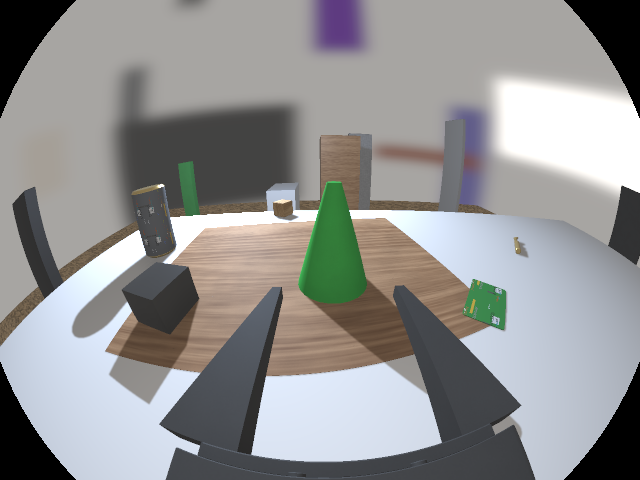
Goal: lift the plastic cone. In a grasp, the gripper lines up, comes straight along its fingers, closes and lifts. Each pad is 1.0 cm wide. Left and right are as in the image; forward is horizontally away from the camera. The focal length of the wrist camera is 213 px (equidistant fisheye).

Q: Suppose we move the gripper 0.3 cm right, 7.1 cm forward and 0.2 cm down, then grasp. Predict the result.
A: The fingers miss it, and close on air.

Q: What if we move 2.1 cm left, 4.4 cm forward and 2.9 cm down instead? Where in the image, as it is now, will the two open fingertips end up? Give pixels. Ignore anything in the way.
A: [270, 287] and [351, 287]
